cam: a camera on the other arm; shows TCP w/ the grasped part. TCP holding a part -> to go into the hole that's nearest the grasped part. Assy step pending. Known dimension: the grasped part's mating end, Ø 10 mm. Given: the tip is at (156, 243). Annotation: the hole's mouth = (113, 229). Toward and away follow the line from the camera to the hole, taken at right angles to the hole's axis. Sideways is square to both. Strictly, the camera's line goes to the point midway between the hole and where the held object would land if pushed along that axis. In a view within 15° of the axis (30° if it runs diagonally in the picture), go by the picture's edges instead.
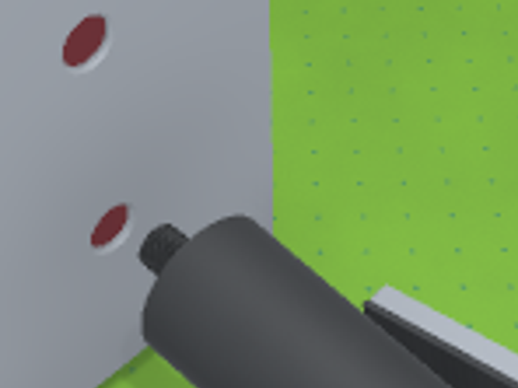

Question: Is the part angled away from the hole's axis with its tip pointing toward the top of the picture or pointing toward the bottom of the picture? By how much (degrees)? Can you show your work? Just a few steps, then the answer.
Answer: Tip at (156, 243)
30 mm back along its center line: (260, 333)
If it were straight, that would be at (263, 331)
The difference has a component of 4.0 px toward the bottom of the picture
At about 5.38 px/mm, that's 4.0 / 5.38 = 0.7 mm
Its back end leans asin(0.7 / 30) = 1° that way, so its tip points toward the top of the picture
Final answer: up, 1°
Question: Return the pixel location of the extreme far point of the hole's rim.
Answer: (124, 237)
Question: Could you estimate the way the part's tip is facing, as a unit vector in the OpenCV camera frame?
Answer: [-0.66, -0.47, 0.59]
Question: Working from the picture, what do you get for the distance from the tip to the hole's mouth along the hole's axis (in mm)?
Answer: 10.5 mm
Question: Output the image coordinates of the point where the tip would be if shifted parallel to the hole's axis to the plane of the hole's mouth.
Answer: (121, 214)
